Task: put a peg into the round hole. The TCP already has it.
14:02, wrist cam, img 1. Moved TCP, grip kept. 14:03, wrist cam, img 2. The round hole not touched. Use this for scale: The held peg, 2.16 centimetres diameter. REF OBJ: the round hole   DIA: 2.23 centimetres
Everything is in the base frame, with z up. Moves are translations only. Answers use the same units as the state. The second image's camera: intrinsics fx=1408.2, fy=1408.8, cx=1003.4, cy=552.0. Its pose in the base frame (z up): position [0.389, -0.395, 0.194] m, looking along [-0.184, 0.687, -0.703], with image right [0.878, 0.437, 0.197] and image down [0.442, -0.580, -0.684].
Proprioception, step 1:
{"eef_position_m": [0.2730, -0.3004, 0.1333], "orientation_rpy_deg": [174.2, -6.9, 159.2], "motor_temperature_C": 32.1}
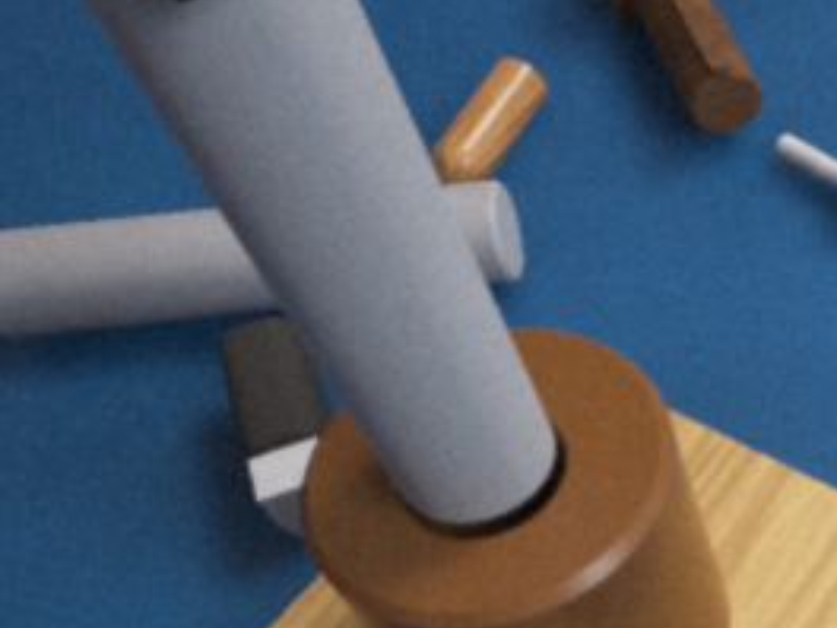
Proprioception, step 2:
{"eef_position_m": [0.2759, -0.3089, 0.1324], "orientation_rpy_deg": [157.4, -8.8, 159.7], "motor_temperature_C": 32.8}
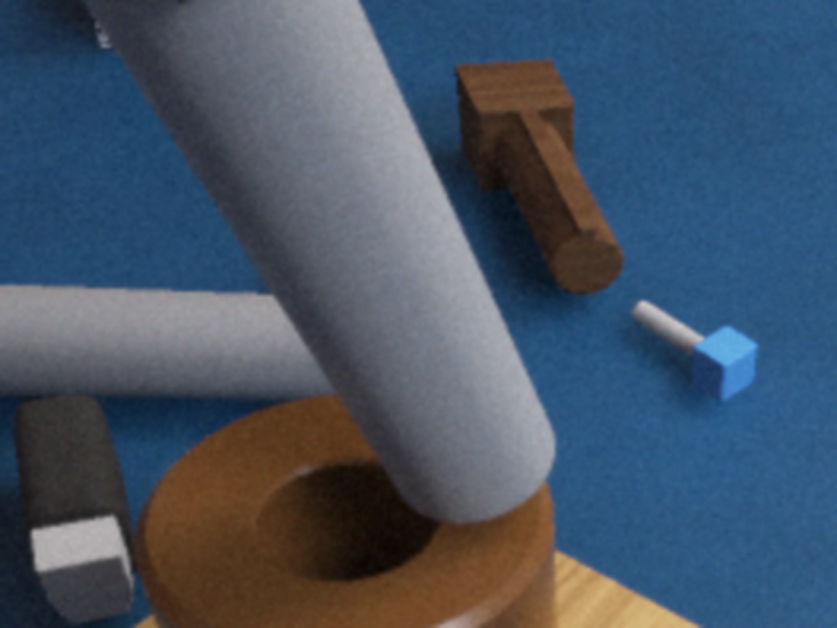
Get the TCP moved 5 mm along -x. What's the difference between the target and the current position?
[-0.0050, 0.0000, 0.0000]
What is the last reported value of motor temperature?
32.8 C
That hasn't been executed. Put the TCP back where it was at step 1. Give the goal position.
[0.2730, -0.3004, 0.1333]
